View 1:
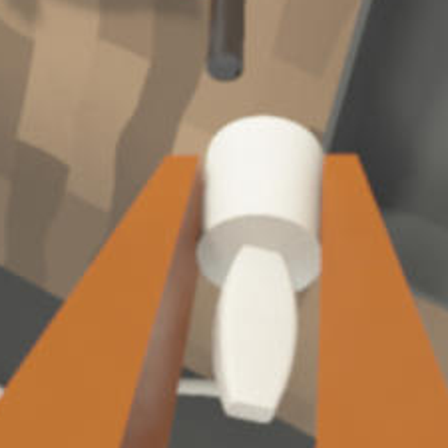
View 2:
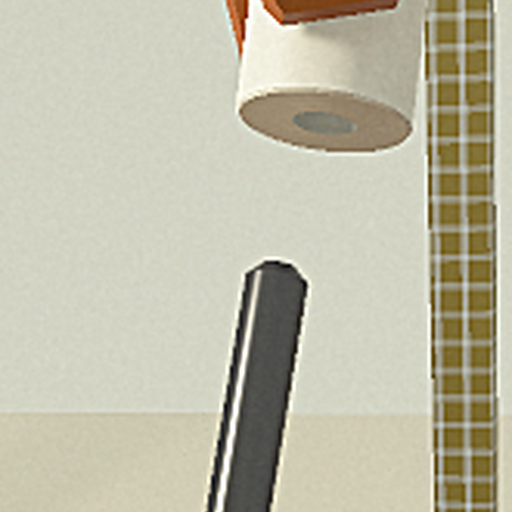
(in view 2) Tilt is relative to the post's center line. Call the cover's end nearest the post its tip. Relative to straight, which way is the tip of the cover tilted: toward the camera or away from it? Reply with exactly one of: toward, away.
away
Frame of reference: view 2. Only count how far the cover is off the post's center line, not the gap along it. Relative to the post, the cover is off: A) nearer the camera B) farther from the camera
B
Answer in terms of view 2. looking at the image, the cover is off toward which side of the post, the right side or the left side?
the right side
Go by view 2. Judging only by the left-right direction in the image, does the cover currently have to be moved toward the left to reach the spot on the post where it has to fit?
Yes
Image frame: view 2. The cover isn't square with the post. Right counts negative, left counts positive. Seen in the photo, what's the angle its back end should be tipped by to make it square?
-2°
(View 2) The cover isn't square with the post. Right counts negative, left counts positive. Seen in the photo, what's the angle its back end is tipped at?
2°
